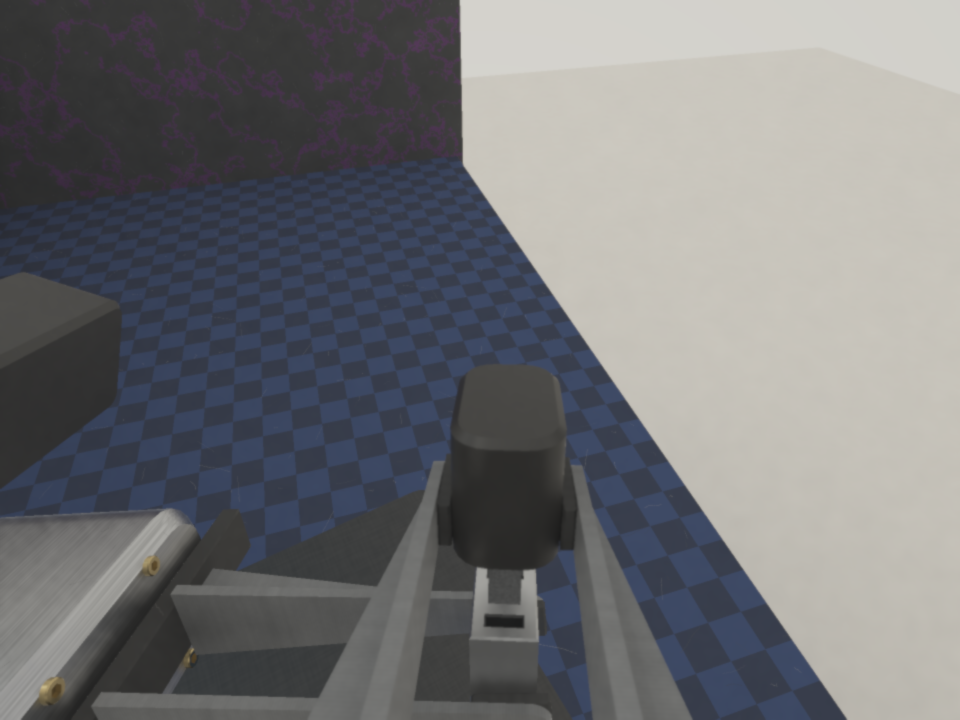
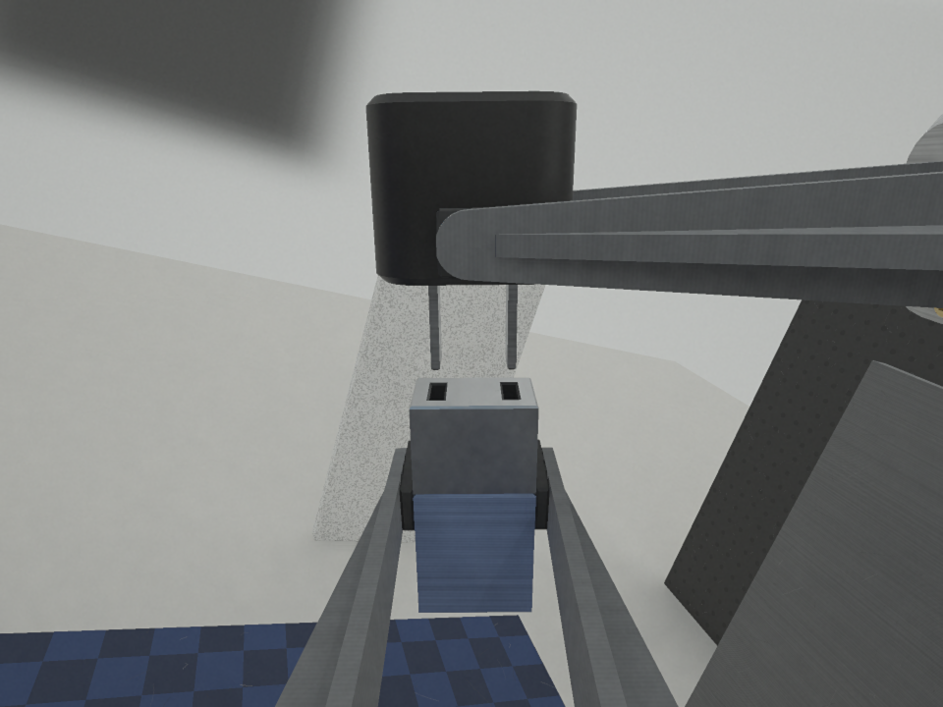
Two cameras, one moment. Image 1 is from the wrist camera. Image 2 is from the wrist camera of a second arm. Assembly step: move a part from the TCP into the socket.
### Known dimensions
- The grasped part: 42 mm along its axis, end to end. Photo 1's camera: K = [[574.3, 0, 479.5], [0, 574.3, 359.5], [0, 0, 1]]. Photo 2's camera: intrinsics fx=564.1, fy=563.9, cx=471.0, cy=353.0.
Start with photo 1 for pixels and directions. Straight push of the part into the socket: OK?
Yes. It's lined up and straight, so slide it straight in.
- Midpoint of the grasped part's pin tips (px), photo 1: (504, 578)
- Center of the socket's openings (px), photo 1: (504, 596)
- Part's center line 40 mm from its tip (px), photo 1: (508, 406)
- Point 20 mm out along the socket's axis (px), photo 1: (505, 519)
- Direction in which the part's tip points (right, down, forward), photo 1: [0.00, 0.92, 0.40]
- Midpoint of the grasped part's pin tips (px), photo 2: (473, 364)
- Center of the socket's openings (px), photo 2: (473, 390)
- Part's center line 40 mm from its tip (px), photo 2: (471, 112)
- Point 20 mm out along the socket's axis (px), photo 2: (472, 277)
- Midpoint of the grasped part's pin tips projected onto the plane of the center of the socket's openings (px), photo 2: (473, 390)
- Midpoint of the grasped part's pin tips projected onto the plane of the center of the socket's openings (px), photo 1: (504, 596)
